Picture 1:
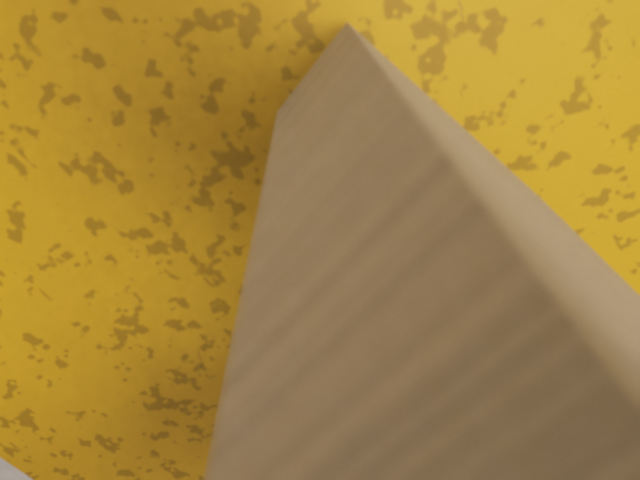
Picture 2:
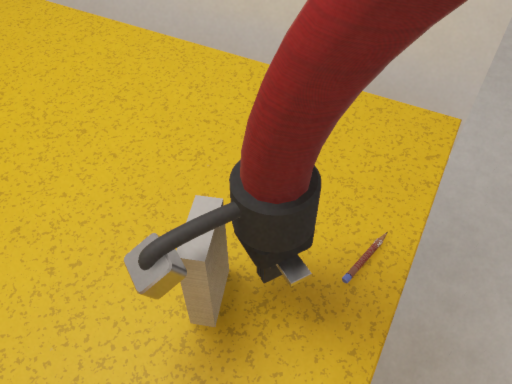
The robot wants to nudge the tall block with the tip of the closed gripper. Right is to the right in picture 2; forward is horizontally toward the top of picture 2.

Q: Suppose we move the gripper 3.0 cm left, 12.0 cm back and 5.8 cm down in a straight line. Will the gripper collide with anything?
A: Yes
